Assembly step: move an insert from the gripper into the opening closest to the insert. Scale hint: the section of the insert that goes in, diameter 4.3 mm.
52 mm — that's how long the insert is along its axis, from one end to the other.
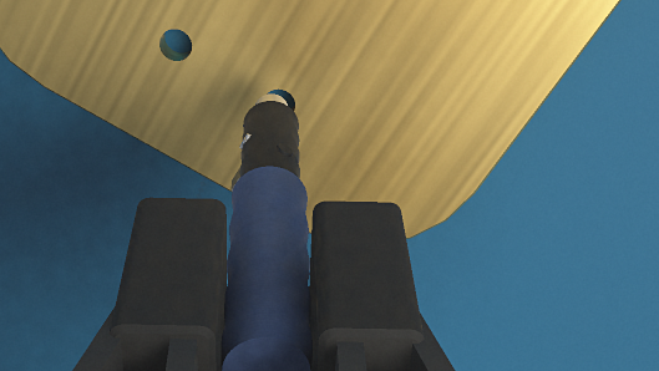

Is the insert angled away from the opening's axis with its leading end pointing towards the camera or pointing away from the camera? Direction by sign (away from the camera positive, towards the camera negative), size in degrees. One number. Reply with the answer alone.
-2.6

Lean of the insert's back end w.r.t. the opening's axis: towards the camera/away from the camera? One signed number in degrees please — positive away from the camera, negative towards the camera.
2.6

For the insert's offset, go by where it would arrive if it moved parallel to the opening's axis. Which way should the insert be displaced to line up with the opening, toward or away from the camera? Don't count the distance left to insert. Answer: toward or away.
away

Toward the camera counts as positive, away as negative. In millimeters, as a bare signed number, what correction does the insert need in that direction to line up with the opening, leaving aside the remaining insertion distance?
-3.1

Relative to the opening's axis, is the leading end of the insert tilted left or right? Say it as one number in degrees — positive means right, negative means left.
-7.5

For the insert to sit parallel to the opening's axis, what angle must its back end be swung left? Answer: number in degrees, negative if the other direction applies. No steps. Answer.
7.5

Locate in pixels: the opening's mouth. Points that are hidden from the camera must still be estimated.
(279, 104)

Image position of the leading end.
(271, 108)

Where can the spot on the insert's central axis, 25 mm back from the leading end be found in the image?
(269, 209)

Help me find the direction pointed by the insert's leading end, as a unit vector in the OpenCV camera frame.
[0.00, -0.53, 0.85]

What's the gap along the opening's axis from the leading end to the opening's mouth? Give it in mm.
9.4 mm

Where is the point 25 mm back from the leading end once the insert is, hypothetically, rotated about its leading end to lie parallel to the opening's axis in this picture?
(243, 192)

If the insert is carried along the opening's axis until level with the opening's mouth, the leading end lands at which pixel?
(279, 83)
